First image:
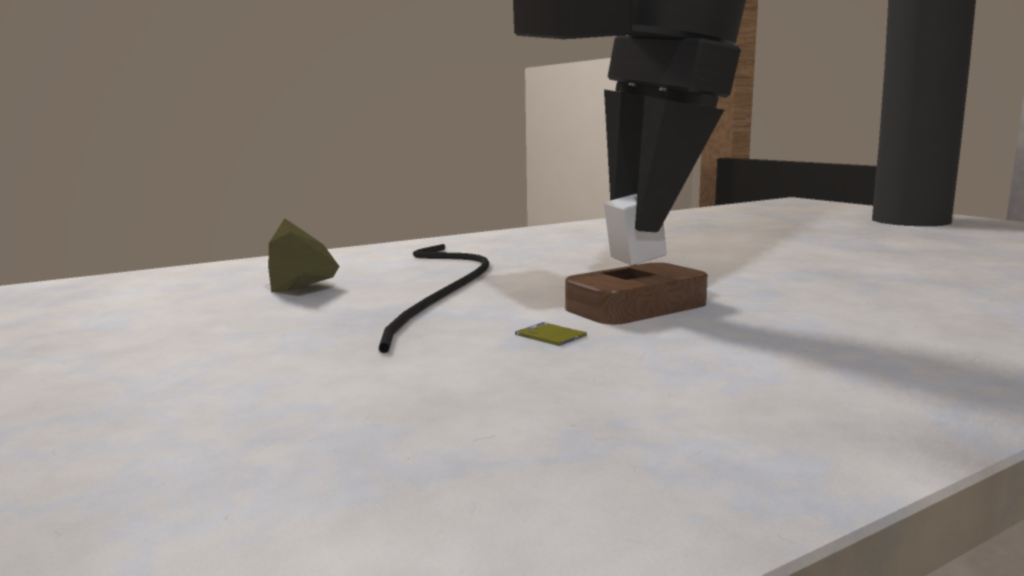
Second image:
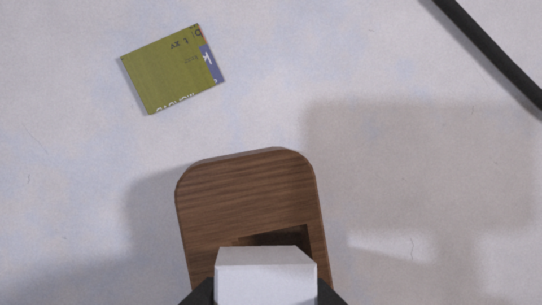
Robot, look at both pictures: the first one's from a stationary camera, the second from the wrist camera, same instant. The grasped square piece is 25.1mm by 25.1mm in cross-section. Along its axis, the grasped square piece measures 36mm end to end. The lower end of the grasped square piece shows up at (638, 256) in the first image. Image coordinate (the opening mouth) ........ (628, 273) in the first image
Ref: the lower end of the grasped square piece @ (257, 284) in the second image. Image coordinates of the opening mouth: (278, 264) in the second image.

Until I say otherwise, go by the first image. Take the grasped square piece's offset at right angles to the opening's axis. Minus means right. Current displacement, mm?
-6.2 mm

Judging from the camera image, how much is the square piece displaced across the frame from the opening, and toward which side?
6.2 mm toward the right

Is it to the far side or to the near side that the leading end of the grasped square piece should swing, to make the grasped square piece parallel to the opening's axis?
Near side

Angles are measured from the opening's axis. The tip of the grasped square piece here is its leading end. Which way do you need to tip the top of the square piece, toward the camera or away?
away

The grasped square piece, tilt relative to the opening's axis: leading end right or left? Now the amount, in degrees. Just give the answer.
8° right

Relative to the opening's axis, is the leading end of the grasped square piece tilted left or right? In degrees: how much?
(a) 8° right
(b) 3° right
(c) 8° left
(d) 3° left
a

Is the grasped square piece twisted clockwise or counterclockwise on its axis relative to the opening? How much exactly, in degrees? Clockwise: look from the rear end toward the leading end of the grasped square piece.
11° clockwise

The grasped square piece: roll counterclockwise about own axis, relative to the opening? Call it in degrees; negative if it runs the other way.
-11

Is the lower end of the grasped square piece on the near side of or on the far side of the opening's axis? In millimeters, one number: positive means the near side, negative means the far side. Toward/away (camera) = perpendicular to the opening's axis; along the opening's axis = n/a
+6.4

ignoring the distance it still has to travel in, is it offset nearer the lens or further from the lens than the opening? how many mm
nearer the lens, 6.4 mm
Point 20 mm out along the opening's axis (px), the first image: (628, 242)
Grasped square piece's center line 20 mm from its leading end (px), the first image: (634, 225)
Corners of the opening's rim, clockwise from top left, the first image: (599, 272), (630, 267), (657, 274), (625, 280)
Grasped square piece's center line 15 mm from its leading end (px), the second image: (260, 296)
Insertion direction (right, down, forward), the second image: [-0.13, -0.07, 0.99]
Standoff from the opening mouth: 12.3 mm
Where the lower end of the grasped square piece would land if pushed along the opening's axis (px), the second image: (254, 270)
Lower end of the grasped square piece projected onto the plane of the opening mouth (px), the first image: (638, 276)
